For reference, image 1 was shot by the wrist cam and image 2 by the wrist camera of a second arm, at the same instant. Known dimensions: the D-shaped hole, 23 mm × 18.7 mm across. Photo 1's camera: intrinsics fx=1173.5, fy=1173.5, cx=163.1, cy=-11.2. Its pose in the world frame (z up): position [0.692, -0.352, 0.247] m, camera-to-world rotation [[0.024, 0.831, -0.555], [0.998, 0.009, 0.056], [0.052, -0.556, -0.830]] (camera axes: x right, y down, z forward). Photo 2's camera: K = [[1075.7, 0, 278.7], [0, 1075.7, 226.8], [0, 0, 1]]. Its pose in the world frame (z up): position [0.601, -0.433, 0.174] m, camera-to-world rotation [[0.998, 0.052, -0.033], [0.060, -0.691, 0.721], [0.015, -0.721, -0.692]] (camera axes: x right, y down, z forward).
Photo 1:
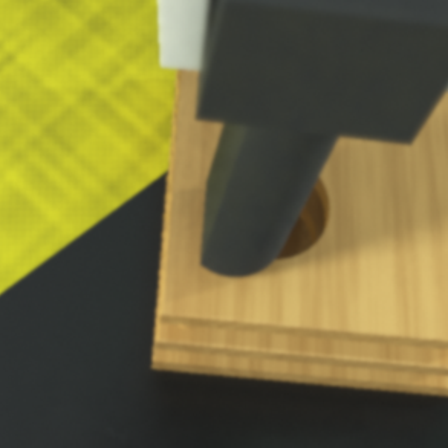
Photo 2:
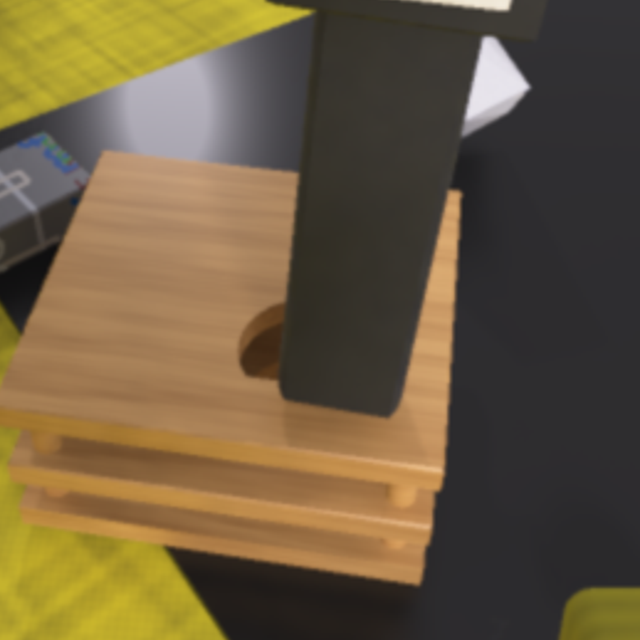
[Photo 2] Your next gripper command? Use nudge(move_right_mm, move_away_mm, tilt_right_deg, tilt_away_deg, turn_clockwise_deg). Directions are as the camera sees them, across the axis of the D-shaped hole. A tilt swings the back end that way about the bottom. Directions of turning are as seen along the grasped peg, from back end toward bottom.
nudge(-5.9, 7.9, -3, -2, -1)
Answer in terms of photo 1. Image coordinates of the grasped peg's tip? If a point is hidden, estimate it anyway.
[233, 225]
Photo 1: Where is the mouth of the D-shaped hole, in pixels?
[271, 203]
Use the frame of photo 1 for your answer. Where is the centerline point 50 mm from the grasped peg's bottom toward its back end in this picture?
[275, 114]
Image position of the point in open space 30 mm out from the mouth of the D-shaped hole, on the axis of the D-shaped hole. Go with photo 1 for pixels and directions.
[293, 133]
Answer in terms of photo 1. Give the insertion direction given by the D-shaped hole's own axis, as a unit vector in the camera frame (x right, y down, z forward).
[-0.05, 0.56, 0.83]
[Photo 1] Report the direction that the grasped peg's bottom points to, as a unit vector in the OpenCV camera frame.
[-0.08, 0.51, 0.85]
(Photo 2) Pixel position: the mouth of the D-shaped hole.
[306, 350]
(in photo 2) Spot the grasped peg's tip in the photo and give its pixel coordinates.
[340, 381]
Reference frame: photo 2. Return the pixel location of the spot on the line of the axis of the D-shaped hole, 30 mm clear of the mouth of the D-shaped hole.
[313, 220]
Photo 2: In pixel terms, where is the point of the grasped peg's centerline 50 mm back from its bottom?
[381, 131]
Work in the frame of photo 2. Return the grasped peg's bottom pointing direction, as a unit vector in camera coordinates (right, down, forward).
[-0.07, 0.74, 0.67]
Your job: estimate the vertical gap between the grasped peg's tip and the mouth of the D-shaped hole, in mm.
2.5 mm
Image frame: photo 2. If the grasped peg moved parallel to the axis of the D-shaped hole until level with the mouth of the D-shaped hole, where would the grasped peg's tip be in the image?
[339, 391]
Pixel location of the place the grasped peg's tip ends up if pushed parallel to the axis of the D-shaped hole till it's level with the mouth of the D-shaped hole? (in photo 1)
[231, 230]
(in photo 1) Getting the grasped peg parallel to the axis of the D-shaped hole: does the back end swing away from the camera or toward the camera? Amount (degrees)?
away, 2°
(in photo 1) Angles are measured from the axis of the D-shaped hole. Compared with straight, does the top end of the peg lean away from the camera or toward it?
toward
